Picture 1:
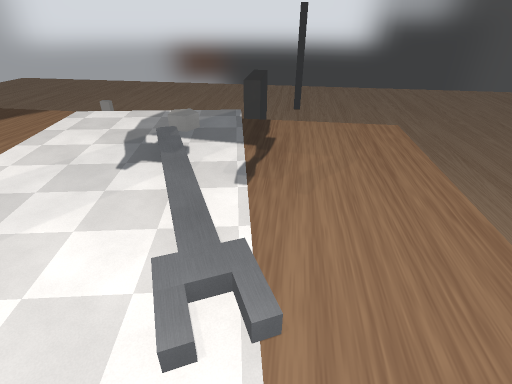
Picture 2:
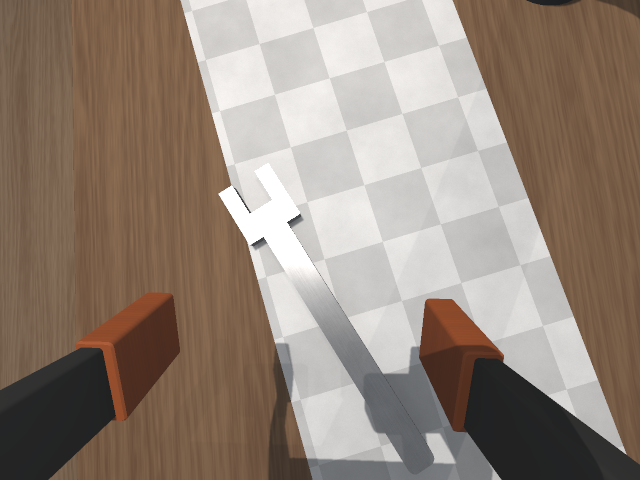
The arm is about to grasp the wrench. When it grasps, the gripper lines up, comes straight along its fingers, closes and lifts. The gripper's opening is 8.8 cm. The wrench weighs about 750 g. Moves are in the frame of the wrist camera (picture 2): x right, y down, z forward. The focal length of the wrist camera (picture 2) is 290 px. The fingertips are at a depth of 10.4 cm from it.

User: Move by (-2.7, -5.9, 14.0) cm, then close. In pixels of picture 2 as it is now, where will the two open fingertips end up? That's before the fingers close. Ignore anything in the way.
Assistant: (226, 206) and (330, 207)

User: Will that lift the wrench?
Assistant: No
